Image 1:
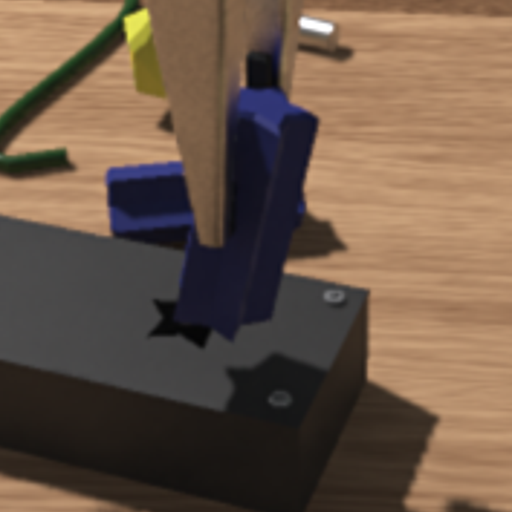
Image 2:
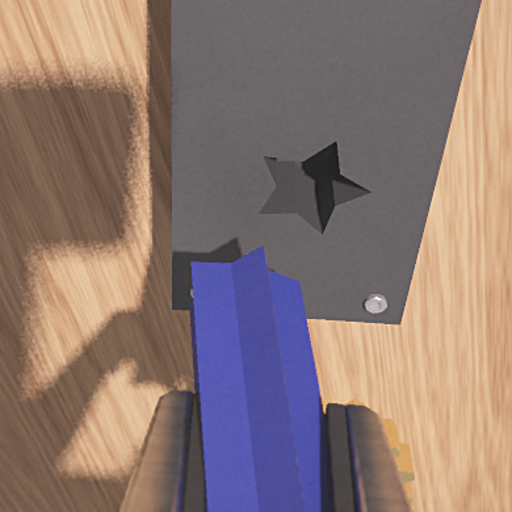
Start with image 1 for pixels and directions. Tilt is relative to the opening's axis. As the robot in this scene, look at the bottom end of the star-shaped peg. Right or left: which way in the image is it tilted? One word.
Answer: left
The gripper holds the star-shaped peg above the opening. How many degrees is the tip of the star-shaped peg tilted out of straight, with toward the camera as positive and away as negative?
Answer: +3°
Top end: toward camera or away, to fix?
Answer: toward
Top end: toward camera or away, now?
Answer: away
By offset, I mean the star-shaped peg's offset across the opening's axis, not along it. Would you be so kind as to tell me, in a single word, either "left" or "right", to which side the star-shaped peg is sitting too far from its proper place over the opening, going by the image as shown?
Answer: right
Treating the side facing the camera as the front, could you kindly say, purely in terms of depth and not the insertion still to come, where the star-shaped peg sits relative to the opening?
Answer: In front of it
